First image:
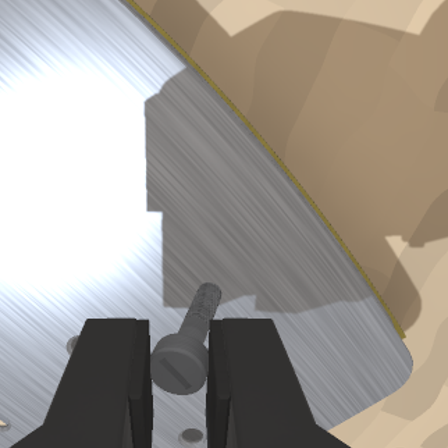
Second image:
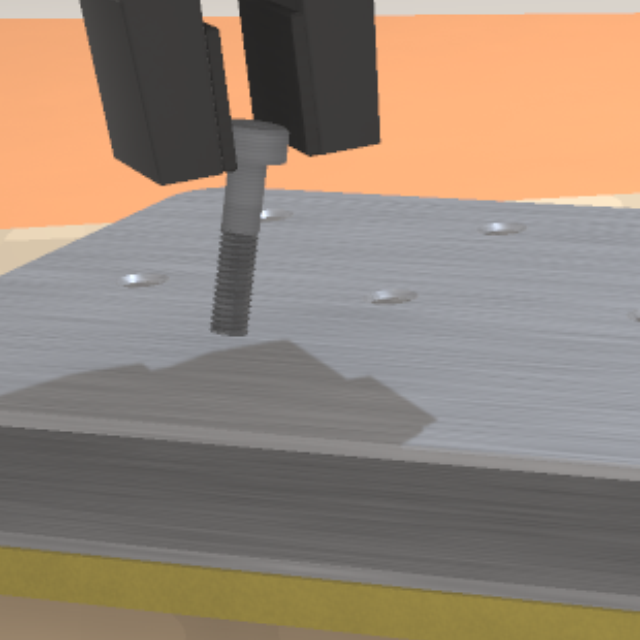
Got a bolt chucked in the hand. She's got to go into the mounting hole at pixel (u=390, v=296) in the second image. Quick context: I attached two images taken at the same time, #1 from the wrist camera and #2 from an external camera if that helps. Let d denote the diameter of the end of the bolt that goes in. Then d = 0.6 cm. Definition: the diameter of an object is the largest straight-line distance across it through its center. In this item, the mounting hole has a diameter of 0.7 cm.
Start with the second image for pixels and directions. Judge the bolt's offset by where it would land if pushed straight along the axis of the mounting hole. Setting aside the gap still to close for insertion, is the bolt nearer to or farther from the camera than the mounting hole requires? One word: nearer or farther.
nearer
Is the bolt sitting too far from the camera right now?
No
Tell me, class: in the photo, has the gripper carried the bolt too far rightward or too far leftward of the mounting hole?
It has carried it too far leftward.
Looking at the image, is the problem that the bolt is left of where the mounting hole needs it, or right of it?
It's left of it.
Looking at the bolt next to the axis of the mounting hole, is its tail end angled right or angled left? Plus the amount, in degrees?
11° right
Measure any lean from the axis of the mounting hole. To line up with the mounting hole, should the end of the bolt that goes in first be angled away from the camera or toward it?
away
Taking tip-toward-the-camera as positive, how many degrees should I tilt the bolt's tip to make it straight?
-4 degrees
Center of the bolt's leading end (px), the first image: (210, 292)
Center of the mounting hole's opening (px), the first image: (82, 349)
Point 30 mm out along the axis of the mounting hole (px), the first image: (55, 424)
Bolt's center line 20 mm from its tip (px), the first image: (190, 338)
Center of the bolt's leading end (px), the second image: (228, 332)
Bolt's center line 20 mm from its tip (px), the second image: (243, 203)
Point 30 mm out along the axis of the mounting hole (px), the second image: (378, 116)
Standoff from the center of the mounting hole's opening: 4.7 mm
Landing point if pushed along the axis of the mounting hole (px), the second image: (231, 362)
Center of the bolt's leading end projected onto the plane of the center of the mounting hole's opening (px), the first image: (209, 283)
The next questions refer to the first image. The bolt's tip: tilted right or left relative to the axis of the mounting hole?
Right
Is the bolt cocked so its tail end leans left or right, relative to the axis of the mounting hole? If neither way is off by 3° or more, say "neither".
Left
